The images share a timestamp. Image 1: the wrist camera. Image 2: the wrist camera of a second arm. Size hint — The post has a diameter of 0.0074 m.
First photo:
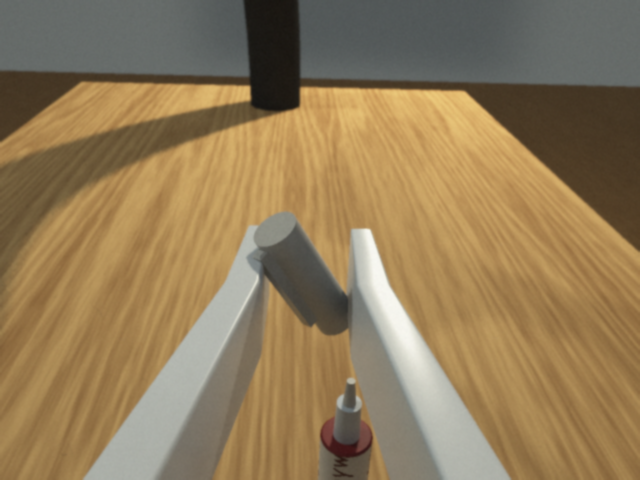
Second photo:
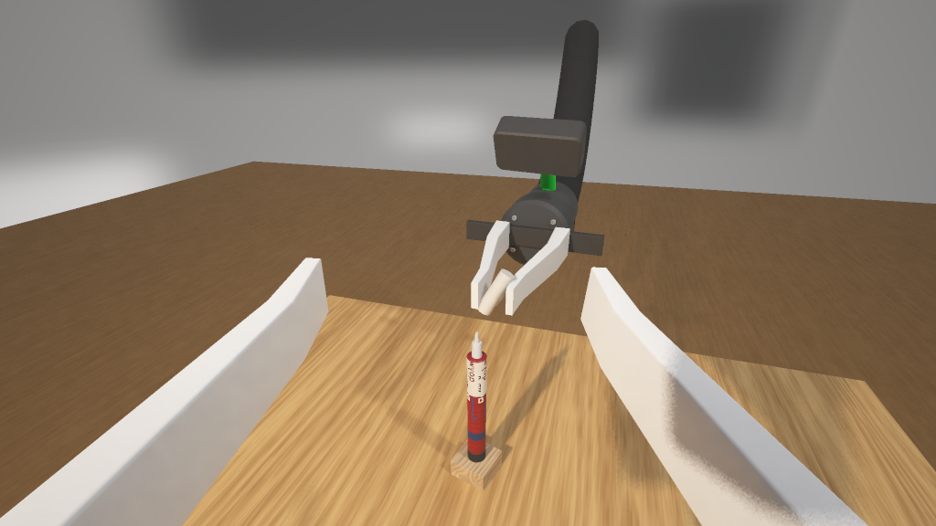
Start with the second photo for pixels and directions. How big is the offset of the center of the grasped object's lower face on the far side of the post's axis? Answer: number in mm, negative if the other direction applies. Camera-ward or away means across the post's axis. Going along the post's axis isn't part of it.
-2

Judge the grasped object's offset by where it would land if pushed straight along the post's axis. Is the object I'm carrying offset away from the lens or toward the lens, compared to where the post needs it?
It's offset toward the lens.

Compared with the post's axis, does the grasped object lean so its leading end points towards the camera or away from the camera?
towards

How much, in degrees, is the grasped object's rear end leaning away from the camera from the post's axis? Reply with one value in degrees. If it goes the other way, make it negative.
2

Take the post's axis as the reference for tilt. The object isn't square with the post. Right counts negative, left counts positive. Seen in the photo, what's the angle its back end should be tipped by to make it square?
30°

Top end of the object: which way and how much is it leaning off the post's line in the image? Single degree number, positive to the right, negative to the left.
30°
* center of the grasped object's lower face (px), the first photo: (337,319)
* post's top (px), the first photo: (351,380)
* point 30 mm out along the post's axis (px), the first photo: (359,283)
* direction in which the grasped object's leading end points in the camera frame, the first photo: [0.43, 0.68, 0.60]
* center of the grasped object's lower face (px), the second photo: (483,310)
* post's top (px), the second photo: (476,332)
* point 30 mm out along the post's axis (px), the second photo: (476,295)
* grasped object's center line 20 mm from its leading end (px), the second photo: (498,287)
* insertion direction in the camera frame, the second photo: [0.01, 0.90, 0.44]
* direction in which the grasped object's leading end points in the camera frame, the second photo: [-0.49, 0.79, 0.37]
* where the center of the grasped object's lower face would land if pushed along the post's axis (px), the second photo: (482,334)
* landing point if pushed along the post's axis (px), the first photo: (333,378)
